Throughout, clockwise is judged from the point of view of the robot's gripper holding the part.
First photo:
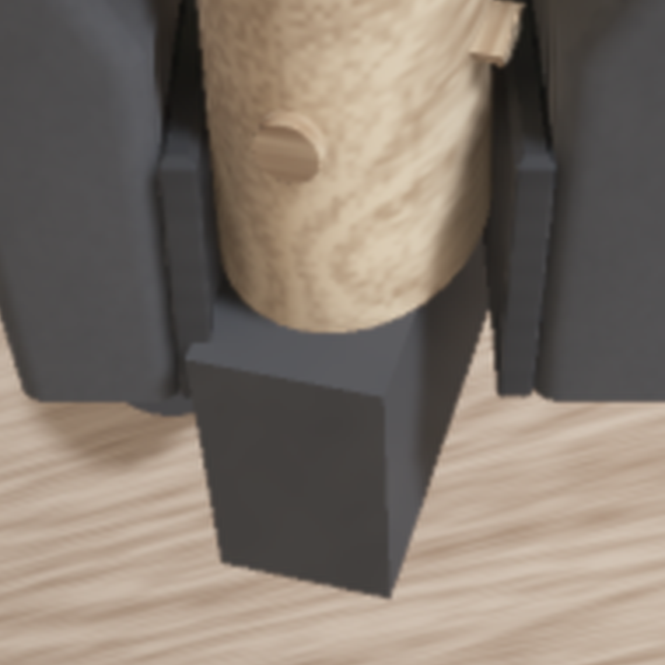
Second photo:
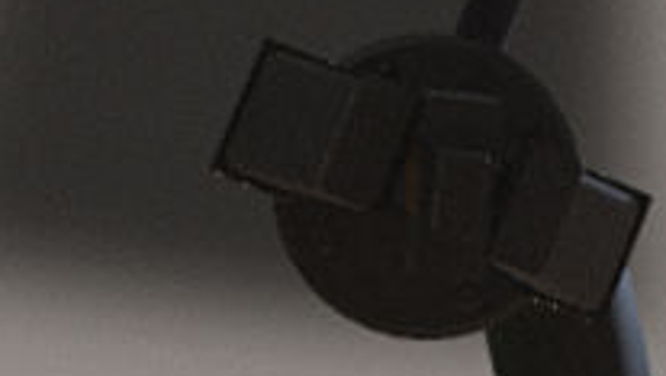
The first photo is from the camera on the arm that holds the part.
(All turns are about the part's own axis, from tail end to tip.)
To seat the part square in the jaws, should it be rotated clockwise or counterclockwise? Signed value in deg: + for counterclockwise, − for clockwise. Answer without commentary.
16
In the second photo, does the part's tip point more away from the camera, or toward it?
Toward
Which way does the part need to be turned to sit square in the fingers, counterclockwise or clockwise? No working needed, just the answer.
Counterclockwise
